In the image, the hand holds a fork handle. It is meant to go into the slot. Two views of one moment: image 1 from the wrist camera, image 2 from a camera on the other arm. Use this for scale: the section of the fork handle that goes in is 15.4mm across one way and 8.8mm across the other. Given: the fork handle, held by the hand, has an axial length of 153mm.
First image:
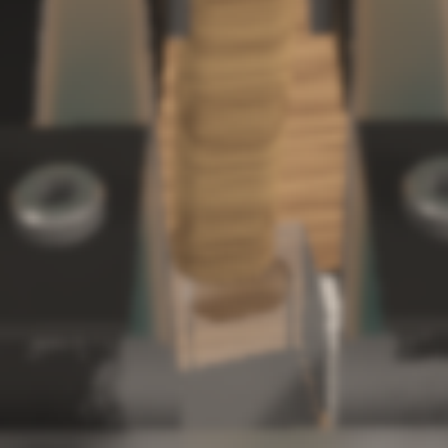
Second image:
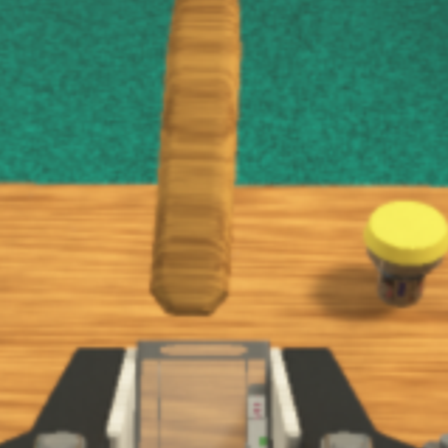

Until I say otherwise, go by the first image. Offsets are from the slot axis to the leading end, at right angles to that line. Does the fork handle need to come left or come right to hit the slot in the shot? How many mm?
Right, 3 mm
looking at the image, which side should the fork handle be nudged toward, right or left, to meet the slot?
right
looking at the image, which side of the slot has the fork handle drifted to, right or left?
left
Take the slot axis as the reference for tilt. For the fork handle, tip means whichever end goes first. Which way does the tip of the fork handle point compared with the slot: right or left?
Left
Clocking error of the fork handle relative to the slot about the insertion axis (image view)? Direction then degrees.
CW 4 deg
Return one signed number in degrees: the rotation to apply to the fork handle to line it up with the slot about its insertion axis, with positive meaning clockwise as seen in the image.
-4
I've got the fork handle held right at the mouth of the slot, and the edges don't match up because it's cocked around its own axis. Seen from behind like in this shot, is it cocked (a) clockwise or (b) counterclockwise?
a
